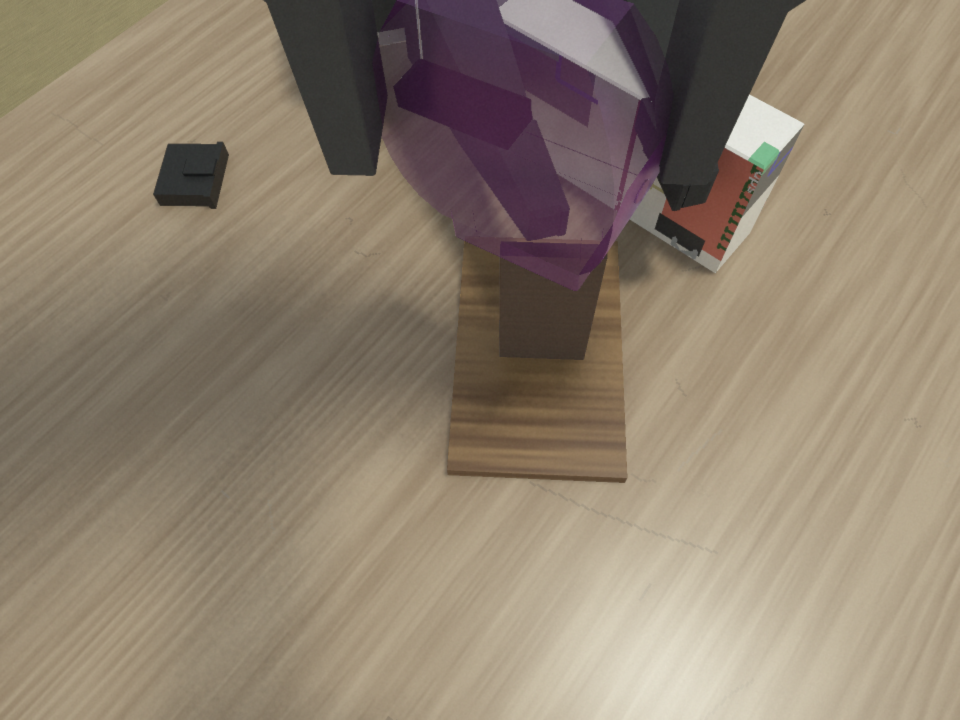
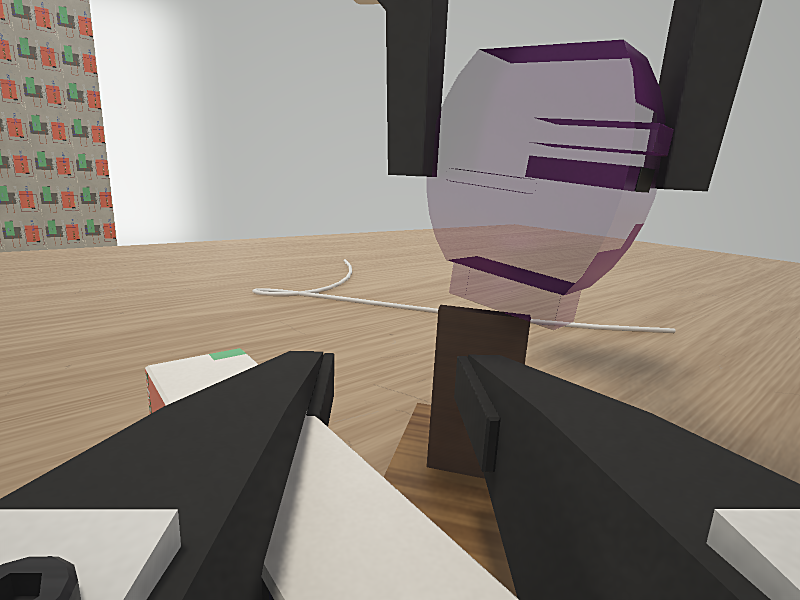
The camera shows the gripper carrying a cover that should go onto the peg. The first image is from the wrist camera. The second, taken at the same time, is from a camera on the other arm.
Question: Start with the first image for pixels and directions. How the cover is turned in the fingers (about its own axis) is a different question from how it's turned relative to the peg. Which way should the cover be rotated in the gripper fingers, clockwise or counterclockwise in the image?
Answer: Counterclockwise
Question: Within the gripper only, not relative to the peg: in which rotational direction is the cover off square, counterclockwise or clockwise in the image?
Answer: Clockwise
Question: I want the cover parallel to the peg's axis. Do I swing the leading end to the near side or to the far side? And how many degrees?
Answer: 1.0 deg to the far side
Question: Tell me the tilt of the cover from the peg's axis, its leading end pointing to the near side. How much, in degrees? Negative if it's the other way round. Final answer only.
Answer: 1.0
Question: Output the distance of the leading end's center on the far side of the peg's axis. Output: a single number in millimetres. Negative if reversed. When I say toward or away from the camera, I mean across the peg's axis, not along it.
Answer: -1
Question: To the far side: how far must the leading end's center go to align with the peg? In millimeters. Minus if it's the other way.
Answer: 1
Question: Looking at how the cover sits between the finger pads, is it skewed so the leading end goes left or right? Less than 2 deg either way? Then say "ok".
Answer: right
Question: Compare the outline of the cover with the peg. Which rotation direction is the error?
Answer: Clockwise
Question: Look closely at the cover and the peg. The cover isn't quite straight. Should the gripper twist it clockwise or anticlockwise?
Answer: anticlockwise
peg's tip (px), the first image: (553, 250)
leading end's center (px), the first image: (527, 245)
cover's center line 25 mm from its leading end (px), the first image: (522, 163)
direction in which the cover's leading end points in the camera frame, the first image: [0.09, 0.48, 0.87]
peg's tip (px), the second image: (484, 311)
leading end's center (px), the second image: (507, 307)
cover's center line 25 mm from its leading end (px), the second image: (527, 208)
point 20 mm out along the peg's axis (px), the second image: (492, 233)
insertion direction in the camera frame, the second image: [-0.05, 0.96, 0.27]
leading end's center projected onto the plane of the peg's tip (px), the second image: (507, 313)
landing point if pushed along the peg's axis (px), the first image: (526, 250)
